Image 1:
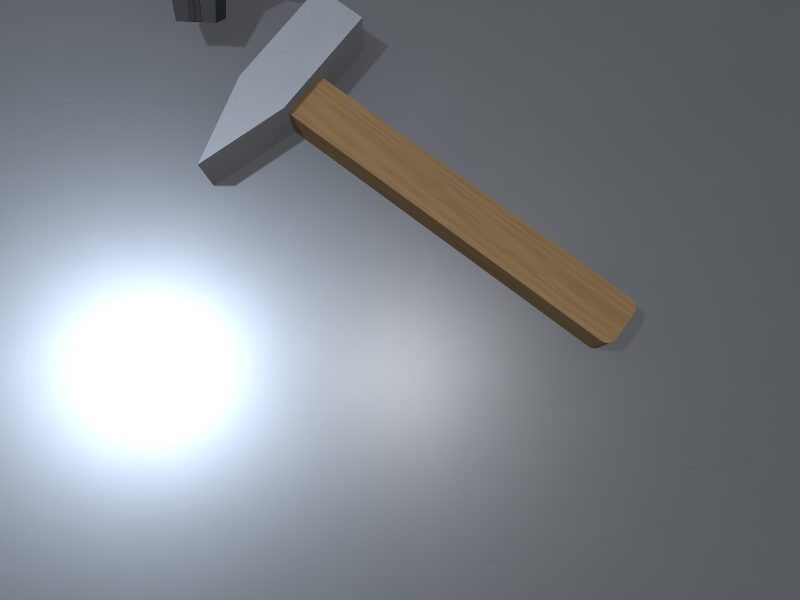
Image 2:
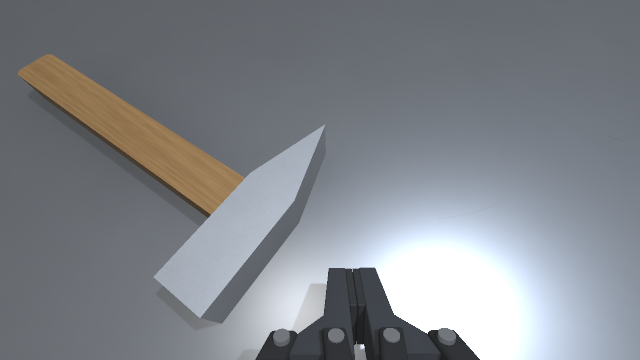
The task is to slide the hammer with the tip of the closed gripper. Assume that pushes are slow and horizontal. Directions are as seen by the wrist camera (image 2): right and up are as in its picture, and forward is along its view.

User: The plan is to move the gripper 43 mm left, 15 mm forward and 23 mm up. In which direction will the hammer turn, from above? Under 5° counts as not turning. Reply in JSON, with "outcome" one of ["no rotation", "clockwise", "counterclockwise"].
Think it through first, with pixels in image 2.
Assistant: The push goes from (351, 286) to (251, 222).
In image 2, it goes mostly left.
The center of mass is at (237, 213).
The push's line passes through the center of mass.
Pushing left, through the center of mass, slides it with almost no turn.
Answer: {"outcome": "no rotation"}
